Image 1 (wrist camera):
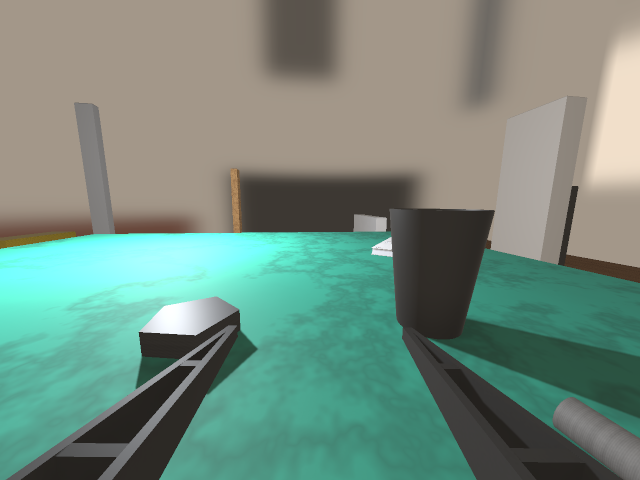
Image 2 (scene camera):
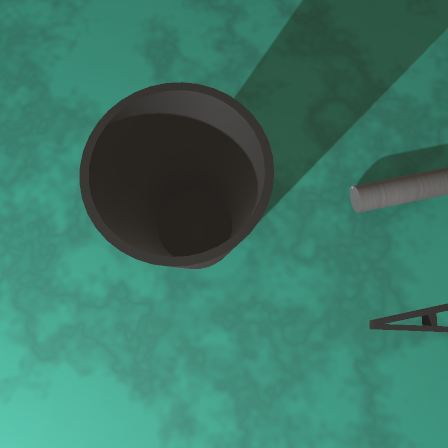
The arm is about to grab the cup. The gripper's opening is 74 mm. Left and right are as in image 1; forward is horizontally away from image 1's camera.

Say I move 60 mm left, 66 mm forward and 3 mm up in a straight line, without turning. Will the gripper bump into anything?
No.
